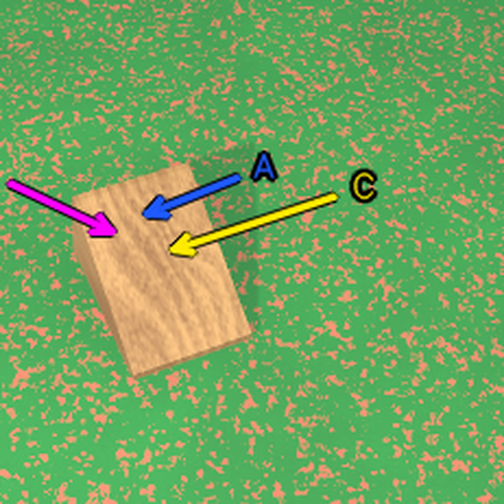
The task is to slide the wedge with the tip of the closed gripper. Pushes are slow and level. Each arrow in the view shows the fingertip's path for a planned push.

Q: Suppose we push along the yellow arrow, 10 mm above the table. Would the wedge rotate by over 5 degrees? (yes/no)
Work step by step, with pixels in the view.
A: The push goes from (333, 196) to (173, 249).
In the view, it goes mostly left.
The center of mass is at (151, 258).
The push's line passes through the center of mass.
Pushing left, through the center of mass, slides it with almost no turn.
Answer: no
